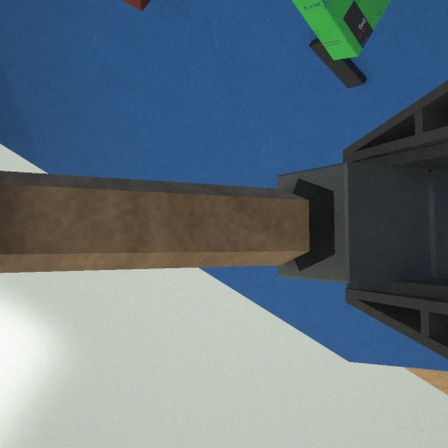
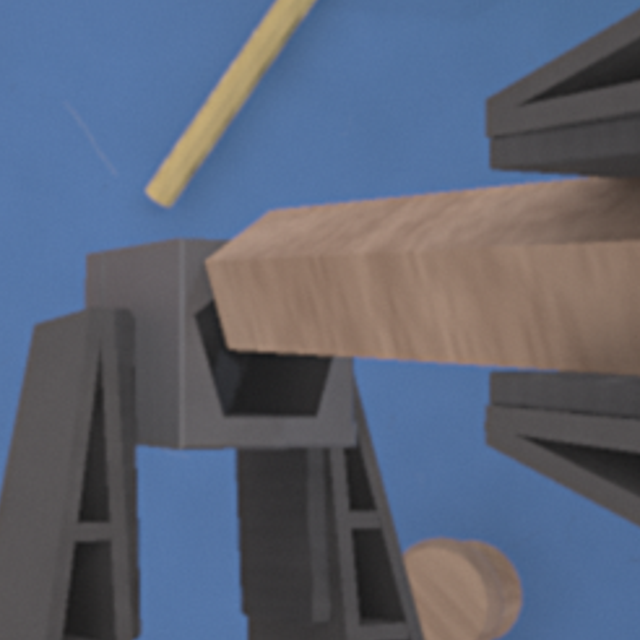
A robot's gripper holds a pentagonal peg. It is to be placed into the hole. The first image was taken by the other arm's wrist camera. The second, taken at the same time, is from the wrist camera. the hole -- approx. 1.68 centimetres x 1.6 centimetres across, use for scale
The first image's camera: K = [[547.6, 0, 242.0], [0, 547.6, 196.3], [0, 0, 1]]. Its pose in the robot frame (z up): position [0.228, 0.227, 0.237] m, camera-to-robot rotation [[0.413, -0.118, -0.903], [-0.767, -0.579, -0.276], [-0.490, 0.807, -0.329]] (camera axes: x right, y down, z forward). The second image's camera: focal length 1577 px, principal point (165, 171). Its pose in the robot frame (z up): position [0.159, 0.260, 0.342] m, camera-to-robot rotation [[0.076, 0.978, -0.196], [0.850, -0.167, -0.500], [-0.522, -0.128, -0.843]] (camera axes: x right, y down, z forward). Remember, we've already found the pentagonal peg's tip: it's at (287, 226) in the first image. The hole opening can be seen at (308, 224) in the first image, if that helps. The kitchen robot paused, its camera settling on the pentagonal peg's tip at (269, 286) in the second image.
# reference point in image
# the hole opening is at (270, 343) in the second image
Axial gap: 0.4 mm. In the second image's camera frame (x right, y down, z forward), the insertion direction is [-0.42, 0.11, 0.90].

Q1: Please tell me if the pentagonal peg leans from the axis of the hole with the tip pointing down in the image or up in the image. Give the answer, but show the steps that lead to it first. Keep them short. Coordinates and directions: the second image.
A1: Tip at (269, 286)
50 mm back along its center line: (613, 282)
If it were straight, that would be at (611, 254)
The difference has a component of 28.2 px down in the image
At about 14.39 px/mm, that's 28.2 / 14.39 = 2.0 mm
Its back end leans asin(2.0 / 50) = 2° that way, so its tip points up in the image
Answer: up

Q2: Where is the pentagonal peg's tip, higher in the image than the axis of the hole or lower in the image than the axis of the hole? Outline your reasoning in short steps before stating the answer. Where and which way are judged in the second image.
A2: Tip at (269, 286), hole at (270, 343)
Gap along the axis ≈ 0.4 mm
Pushed straight in, it lands at (267, 287)
Its miss has a component of 57.0 px up in the image
Scale that way ≈ 10.2 px/mm
Offset = 57.0 / 10.2 = 5.6 mm
Answer: higher

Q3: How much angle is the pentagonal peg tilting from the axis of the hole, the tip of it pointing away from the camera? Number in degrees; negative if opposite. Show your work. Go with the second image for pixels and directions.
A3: Tip at (269, 286)
50 mm back along its center line: (613, 282)
If it were straight, that would be at (611, 254)
The difference has a component of 0.1 px toward the camera
At about 11.31 px/mm, that's 0.1 / 11.31 = 0.0 mm
Its back end leans asin(0.0 / 50) = 0° that way
Answer: 0
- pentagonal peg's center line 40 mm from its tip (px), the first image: (66, 222)
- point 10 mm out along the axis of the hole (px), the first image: (259, 223)
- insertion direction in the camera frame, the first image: [0.86, 0.04, 0.50]
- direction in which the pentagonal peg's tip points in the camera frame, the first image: [0.84, 0.04, 0.53]
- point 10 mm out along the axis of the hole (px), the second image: (322, 342)
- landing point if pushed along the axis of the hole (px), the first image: (289, 226)

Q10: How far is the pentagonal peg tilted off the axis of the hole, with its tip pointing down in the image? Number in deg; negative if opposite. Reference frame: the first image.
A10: 0

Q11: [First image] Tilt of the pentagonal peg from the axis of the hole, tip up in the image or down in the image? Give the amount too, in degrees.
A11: 0°
